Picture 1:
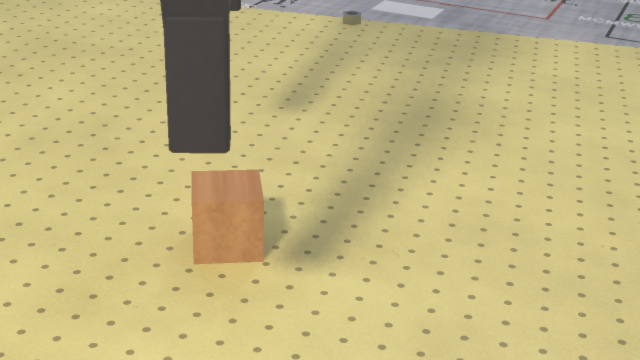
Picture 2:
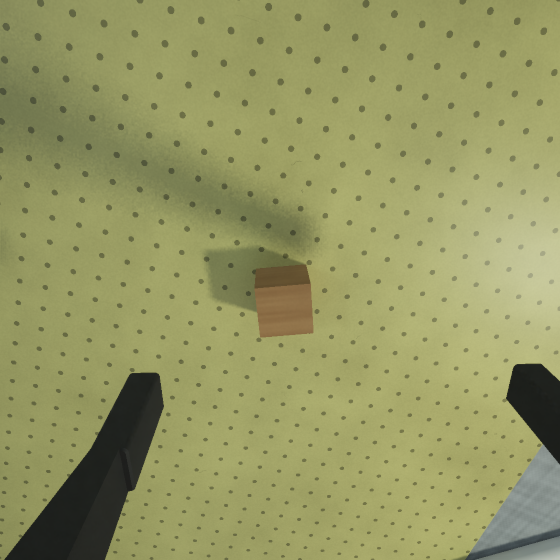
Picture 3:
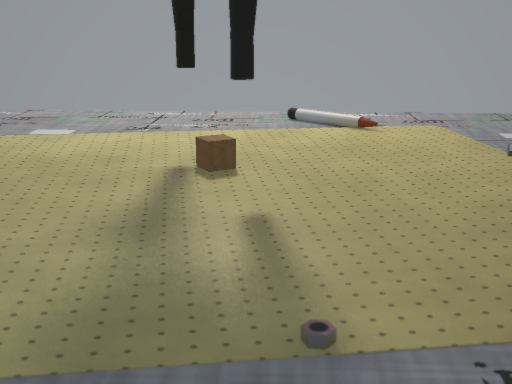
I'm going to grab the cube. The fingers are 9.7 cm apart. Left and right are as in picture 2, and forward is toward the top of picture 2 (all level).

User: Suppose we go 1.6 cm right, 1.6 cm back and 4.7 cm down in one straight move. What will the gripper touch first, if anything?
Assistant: Nothing
